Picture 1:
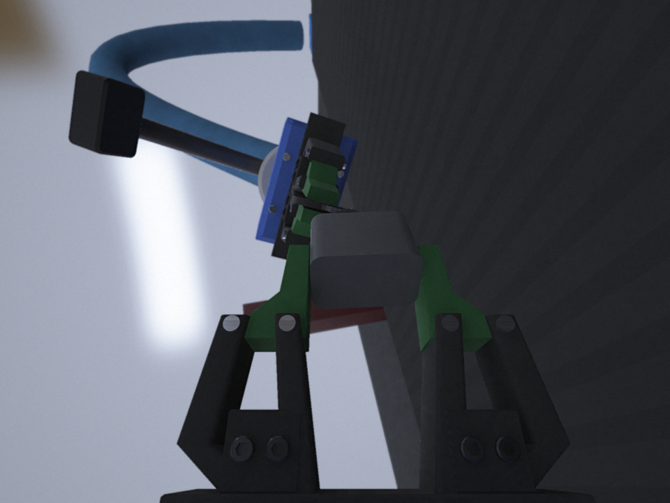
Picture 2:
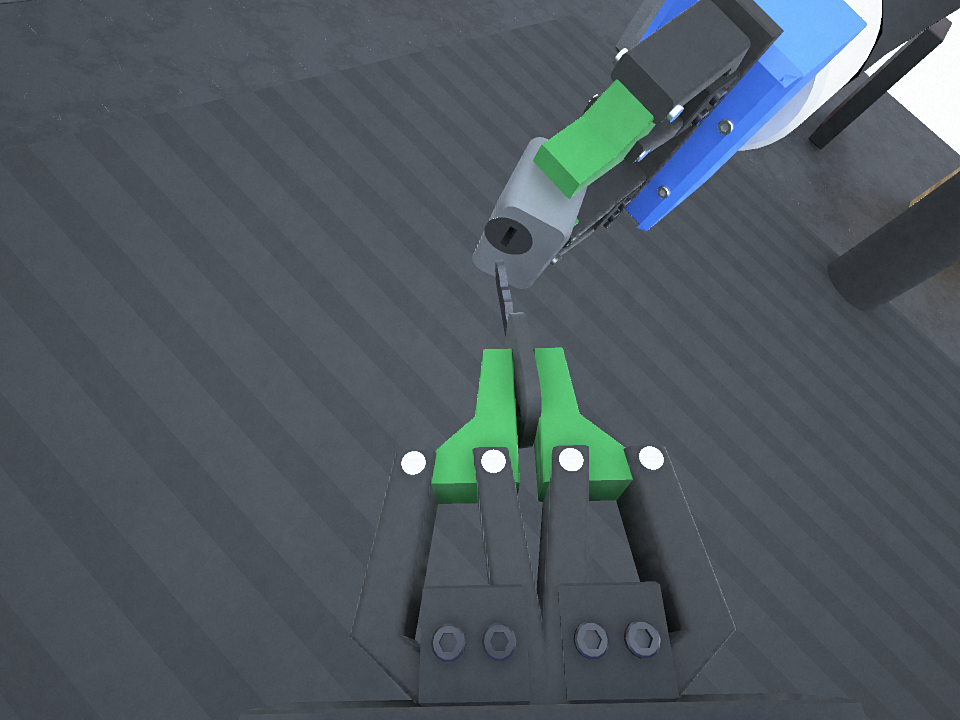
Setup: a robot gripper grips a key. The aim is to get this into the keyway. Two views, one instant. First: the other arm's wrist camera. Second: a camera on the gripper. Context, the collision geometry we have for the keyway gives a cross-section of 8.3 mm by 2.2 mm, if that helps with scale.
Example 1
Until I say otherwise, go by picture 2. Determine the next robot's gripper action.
Swing the key's rear end 24° left and 10° away from the camera, pivoting on its tip. Twist it 18° clockwise, as seen from its rear end. Shift the key 2 mm away from the camera. Then slide it straight in.
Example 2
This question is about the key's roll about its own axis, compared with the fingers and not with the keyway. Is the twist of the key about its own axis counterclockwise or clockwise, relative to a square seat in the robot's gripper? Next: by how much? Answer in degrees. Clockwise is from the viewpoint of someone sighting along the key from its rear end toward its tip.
2° clockwise
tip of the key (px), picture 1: (339, 211)
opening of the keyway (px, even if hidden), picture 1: (346, 226)
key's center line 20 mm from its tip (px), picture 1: (328, 208)
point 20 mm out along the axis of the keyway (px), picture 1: (343, 200)
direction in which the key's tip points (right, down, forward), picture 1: [0.23, 0.18, -0.96]
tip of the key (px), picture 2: (498, 263)
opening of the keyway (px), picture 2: (508, 236)
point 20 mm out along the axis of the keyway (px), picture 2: (484, 291)
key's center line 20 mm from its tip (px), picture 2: (509, 323)
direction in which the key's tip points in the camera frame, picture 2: [-0.11, -0.84, 0.54]
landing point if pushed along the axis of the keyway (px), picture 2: (511, 232)
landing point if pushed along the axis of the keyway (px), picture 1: (340, 226)
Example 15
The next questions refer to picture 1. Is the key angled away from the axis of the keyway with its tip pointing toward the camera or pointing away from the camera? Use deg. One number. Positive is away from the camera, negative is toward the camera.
-22
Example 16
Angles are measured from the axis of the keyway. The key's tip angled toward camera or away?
toward
